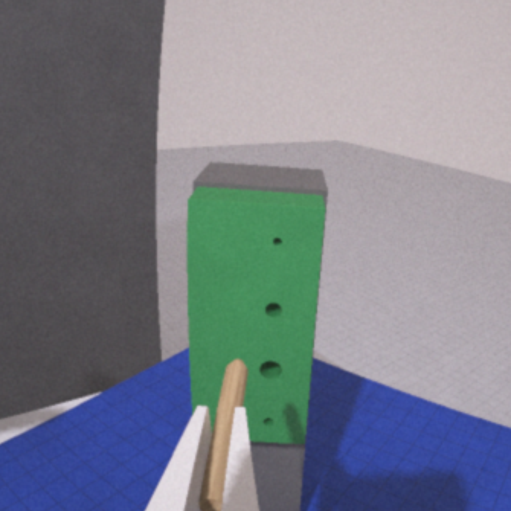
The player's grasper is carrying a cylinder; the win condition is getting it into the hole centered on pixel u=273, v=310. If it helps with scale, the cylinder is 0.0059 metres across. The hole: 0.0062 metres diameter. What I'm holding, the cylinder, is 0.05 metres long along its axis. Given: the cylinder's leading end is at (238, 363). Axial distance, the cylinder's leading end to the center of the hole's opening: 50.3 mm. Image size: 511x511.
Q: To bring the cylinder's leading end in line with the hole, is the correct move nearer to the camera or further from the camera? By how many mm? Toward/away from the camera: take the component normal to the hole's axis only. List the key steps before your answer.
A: Tip at (238, 363), hole at (273, 310)
Gap along the axis ≈ 50.3 mm
Pushed straight in, it lands at (251, 287)
Its miss has a component of 19.6 px nearer to the camera
Scale that way ≈ 2.46 px/mm
Offset = 19.6 / 2.46 = 8.0 mm
Answer: further, 8.0 mm
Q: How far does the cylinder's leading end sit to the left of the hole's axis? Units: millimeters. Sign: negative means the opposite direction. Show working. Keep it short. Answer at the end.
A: Tip at (238, 363), hole at (273, 310)
Gap along the axis ≈ 50.3 mm
Pushed straight in, it lands at (251, 287)
Its miss has a component of 24.5 px to the left
Scale that way ≈ 2.75 px/mm
Offset = 24.5 / 2.75 = 8.9 mm
Answer: 8.9
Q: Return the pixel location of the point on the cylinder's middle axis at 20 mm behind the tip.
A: (229, 411)
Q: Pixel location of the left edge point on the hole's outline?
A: (265, 308)
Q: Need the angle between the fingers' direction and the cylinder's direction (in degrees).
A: 2°
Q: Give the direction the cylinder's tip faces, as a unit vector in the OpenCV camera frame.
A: [-0.05, -0.32, 0.95]
